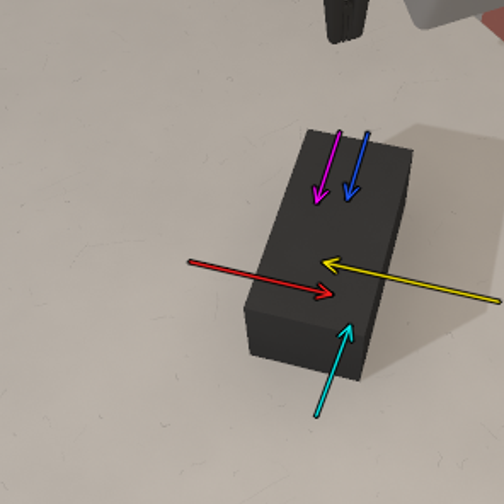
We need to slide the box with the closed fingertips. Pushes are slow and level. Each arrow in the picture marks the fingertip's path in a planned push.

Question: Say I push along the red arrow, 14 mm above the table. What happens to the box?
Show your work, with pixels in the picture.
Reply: The push goes from (189, 261) to (331, 294).
In the picture, it goes mostly right.
The center of mass is at (332, 250). Projected to the push's height, it's at (332, 258).
The push's line passes below the center of mass.
Pushing right, below the center of mass, turns it counterclockwise.
Answer: It slides, and turns counterclockwise by about 35° (seen from above).
